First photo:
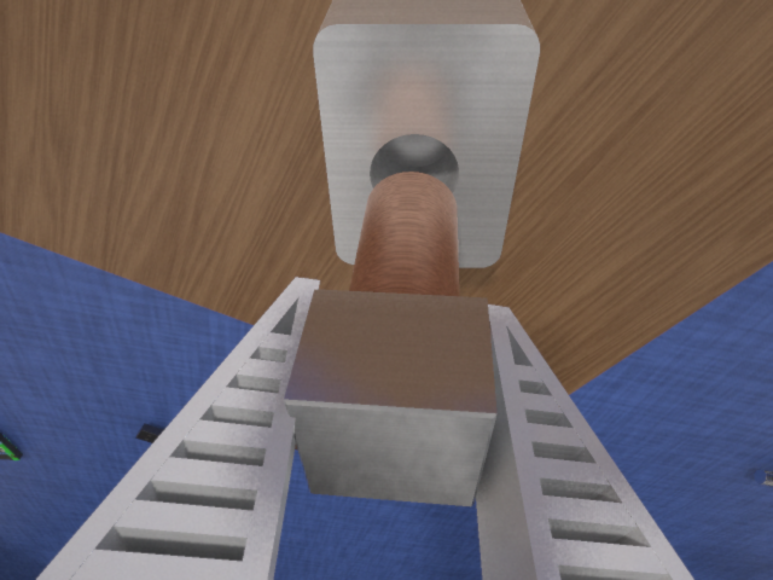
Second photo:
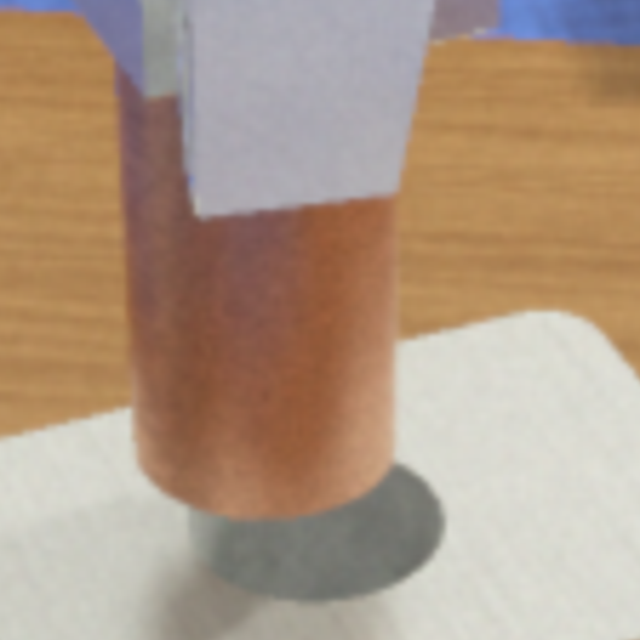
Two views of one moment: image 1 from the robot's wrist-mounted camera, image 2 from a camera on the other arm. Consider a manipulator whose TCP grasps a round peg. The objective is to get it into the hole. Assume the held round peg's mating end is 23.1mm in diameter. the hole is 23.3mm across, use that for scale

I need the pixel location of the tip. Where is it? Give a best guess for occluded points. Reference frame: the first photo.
(411, 212)
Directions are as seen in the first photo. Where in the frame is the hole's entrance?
(414, 175)
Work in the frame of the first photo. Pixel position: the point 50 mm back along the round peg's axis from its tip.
(397, 371)
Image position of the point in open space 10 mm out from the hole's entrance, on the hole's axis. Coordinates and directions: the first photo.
(413, 197)
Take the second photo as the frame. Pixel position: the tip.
(264, 443)
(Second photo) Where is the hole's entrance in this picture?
(316, 521)
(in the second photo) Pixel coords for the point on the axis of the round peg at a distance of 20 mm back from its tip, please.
(260, 247)
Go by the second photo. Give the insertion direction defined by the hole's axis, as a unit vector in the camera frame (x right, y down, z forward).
[0.00, 0.74, 0.67]
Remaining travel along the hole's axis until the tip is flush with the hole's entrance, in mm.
10 mm
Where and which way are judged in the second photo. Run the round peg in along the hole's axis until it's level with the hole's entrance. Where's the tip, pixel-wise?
(267, 530)
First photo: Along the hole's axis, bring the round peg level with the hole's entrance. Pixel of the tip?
(412, 190)
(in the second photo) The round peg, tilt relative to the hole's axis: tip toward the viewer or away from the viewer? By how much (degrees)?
toward, 2 deg
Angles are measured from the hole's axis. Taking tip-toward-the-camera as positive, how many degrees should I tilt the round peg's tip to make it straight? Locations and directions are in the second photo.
-2 degrees
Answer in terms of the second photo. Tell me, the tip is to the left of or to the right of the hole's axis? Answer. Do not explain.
left
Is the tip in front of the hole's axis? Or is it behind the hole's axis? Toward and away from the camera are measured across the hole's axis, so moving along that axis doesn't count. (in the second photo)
in front
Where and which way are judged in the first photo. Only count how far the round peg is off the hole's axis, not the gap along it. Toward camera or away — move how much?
5 mm toward the camera.
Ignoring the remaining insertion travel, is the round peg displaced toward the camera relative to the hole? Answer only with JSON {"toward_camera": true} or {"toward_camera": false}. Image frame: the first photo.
{"toward_camera": false}
